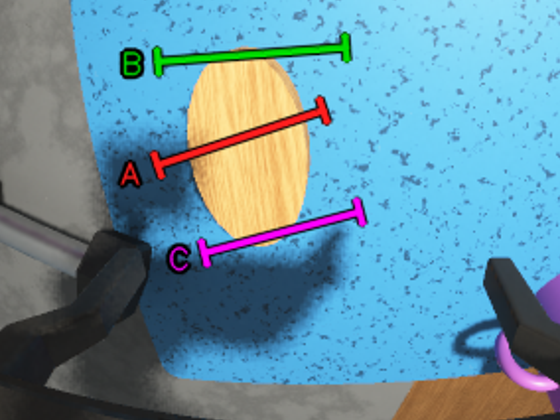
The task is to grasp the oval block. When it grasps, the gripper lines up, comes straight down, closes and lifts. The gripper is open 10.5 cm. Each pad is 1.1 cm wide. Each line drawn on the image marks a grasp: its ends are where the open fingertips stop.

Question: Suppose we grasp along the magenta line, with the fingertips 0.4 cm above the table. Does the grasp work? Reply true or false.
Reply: false
